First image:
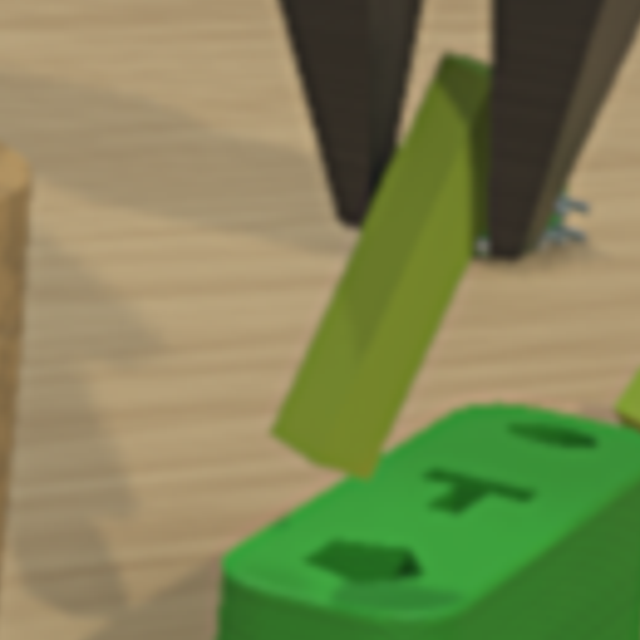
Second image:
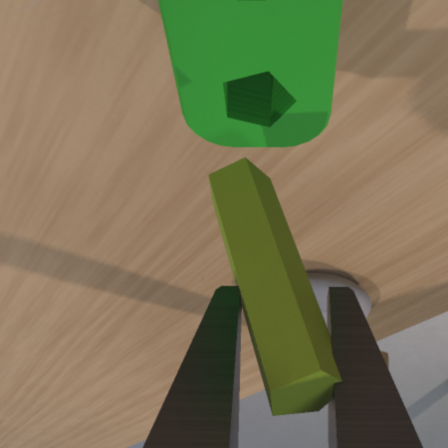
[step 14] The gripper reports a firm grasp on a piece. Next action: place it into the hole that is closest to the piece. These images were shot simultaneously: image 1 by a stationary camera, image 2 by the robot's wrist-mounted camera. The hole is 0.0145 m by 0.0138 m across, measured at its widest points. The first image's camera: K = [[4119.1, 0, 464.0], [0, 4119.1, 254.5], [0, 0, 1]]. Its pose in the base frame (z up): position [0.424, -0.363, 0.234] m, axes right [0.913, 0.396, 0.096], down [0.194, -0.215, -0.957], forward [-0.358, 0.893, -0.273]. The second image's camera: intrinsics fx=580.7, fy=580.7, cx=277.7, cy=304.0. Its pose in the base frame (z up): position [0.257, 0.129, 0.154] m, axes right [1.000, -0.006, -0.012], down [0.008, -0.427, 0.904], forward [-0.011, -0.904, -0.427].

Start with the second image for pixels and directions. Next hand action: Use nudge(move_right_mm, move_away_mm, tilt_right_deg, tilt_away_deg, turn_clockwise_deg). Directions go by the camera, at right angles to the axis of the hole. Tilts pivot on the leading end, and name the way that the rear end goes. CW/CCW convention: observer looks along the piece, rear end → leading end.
nudge(3.0, -7.6, -14, 13, 0)
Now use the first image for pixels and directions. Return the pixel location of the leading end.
[320, 453]
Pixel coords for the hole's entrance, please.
[365, 561]
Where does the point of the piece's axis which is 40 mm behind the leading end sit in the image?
[468, 132]
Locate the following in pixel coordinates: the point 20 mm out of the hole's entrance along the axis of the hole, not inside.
[381, 395]
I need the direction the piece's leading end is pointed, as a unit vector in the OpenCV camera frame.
[-0.41, 0.89, 0.17]
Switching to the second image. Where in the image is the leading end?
[237, 184]
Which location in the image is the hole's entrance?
[257, 100]
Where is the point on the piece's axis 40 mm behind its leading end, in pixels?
[293, 354]
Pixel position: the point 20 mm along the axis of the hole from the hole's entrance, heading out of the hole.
[254, 186]
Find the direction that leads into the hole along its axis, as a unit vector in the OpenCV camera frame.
[0.01, -0.90, 0.43]
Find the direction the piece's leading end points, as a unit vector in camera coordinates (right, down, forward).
[-0.25, -0.77, 0.59]
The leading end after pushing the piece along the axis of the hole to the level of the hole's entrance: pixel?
[240, 127]
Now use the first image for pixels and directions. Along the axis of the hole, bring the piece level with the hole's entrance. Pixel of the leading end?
[309, 572]
